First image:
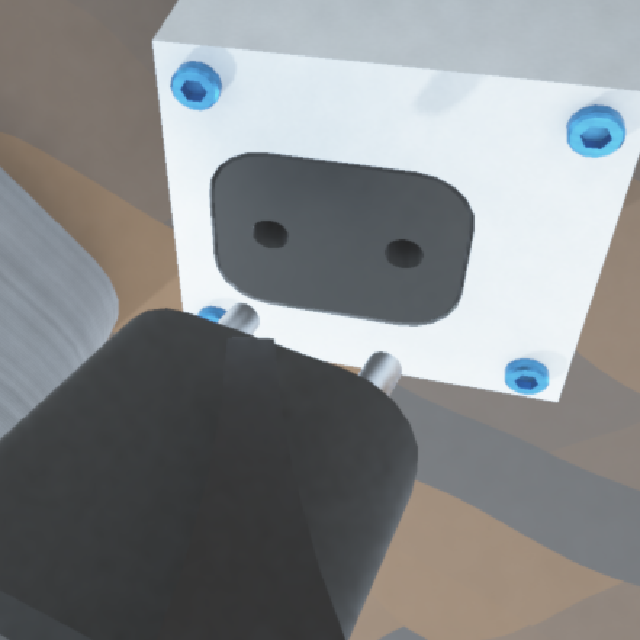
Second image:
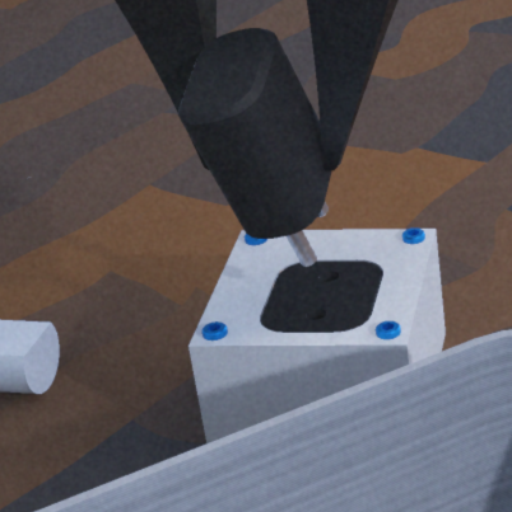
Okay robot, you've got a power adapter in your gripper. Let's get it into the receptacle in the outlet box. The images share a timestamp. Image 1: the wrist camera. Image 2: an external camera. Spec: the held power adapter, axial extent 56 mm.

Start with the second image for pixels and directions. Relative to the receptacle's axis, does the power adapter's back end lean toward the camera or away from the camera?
toward
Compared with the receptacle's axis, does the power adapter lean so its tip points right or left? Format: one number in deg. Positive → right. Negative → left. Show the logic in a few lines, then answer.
Tip at (315, 236)
50 mm back along its center line: (235, 88)
If it were straight, that would be at (292, 60)
The difference has a component of 59.7 px left
At about 4.2 px/mm, that's 59.7 / 4.2 = 14.2 mm
Its back end leans asin(14.2 / 50) = 16° that way, so its tip points right
Answer: 16
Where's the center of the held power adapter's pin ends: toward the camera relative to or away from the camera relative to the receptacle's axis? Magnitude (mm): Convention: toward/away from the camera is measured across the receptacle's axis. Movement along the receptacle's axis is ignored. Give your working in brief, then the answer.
The second image: tip at (315, 236), receptacle at (322, 294)
The first image: tip at (314, 339), receptacle at (336, 244)
Let g be the gap along the axis, d the offset away from the second image's camera, and s the offset to the right in the second image
s ≈ 0.2 mm
In the second image it looks 15.2 mm out along the axis: 0.86 g + 0.52 d = 15.2
In the first image it looks 0.3 mm across the axis (right is positive): 0.92 d + 0.39 s = 0.3
Solving: g = 17.5 mm, d = 0.2 mm
Answer: away, 0.2 mm
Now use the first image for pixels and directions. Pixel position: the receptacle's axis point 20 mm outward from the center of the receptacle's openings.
(308, 352)
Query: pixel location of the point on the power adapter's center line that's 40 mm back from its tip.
(144, 572)
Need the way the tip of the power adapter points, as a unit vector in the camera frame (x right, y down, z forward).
[0.43, -0.39, 0.81]
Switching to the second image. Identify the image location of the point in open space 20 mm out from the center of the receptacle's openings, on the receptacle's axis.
(314, 229)
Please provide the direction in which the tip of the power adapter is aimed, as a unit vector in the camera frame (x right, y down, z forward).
[0.28, 0.72, 0.63]
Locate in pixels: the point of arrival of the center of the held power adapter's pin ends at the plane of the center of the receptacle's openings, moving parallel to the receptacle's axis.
(323, 294)
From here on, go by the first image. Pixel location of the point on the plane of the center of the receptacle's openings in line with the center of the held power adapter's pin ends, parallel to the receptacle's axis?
(337, 245)
